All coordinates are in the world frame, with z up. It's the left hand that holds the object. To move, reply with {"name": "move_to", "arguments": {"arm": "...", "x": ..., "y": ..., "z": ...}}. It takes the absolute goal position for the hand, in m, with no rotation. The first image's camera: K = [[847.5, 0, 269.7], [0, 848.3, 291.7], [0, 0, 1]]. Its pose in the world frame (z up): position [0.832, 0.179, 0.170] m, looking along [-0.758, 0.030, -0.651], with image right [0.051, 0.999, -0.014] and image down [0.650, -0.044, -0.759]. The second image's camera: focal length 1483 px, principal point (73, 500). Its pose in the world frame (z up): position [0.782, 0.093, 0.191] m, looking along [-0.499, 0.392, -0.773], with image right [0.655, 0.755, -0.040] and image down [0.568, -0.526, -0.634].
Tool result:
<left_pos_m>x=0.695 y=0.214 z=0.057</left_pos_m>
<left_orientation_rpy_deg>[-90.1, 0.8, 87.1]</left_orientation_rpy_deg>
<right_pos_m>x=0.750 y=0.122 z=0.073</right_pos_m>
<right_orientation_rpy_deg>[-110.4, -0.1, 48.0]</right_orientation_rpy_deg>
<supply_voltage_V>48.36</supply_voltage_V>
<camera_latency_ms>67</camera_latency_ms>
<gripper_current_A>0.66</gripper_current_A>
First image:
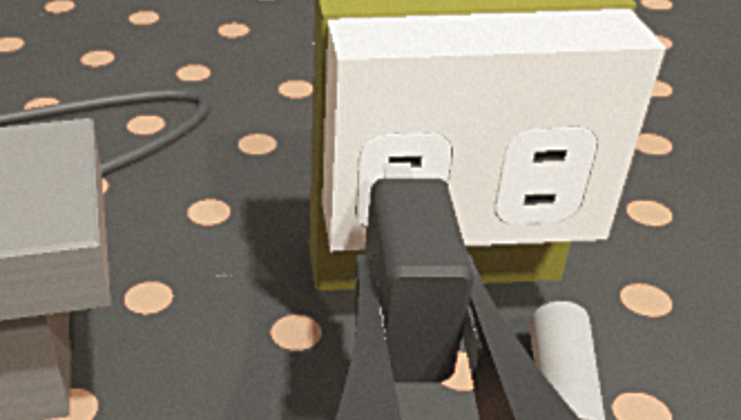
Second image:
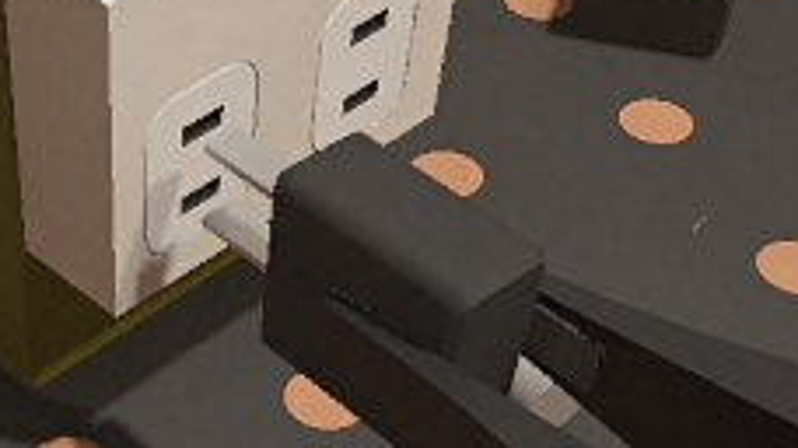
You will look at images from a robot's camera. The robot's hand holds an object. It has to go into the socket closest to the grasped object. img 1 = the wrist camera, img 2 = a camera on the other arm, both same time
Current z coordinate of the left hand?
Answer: 0.057
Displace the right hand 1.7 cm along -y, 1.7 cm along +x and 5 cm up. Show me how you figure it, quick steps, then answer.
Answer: Now at x=0.750 y=0.122 z=0.073
Move by x=0.017 y=-0.017 z=0.050
x: 0.750 + 0.017 = 0.767
y: 0.122 - 0.017 = 0.105
z: 0.073 + 0.050 = 0.123
Answer: {"name": "move_to", "arguments": {"arm": "right", "x": 0.767, "y": 0.105, "z": 0.123}}
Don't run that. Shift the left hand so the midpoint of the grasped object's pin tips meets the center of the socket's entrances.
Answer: {"name": "move_to", "arguments": {"arm": "left", "x": 0.688, "y": 0.218, "z": 0.053}}
